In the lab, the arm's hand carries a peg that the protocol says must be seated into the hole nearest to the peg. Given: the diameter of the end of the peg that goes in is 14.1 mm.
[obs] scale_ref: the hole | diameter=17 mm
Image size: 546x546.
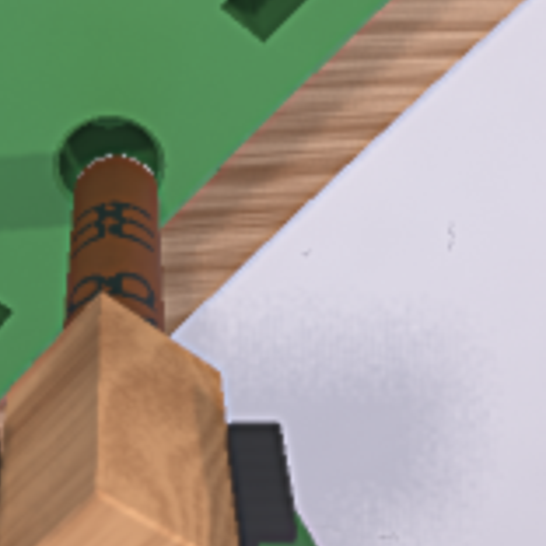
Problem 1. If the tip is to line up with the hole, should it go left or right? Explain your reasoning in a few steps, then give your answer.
Tip at [116, 192], hole at [108, 166]
Gap along the axis ≈ 2.4 mm
Pushed straight in, it lands at [116, 186]
Its miss has a component of 7.4 px right
Scale that way ≈ 5.94 px/mm
Offset = 7.4 / 5.94 = 1.2 mm
Answer: Left
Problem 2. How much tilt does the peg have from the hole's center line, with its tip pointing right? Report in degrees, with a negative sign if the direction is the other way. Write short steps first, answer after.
Tip at [116, 192]
50 mm back along its center line: [113, 371]
If it were straight, that would be at [117, 370]
The difference has a component of 3.7 px left
At about 7.61 px/mm, that's 3.7 / 7.61 = 0.5 mm
Its back end leans asin(0.5 / 50) = 1° that way, so its tip points right
Answer: +1
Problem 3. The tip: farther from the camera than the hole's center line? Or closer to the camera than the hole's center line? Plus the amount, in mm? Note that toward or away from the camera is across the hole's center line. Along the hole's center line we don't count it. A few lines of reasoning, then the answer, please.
Tip at [116, 192], hole at [108, 166]
Gap along the axis ≈ 2.4 mm
Pushed straight in, it lands at [116, 186]
Its miss has a component of 19.6 px farther from the camera
Scale that way ≈ 5.25 px/mm
Offset = 19.6 / 5.25 = 3.7 mm
Answer: 3.7 mm farther
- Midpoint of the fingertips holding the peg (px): [112, 457]
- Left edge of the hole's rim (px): [58, 167]
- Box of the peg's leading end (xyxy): [74, 155, 157, 229]
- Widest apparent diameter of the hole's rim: 101 px
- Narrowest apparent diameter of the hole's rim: 89 px
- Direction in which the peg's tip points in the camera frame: [-0.08, -0.67, 0.73]
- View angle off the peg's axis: 28°
